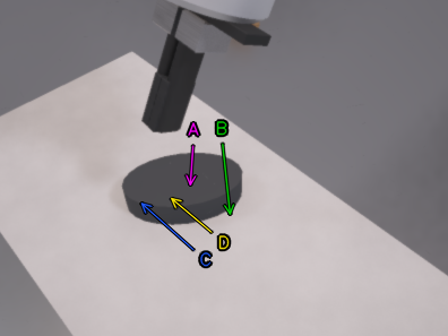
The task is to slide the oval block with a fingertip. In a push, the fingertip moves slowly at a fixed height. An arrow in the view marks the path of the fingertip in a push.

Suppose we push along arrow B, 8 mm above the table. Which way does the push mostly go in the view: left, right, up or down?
down

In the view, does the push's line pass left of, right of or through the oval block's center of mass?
Right of it

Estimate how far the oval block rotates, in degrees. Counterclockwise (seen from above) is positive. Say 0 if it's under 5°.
-50
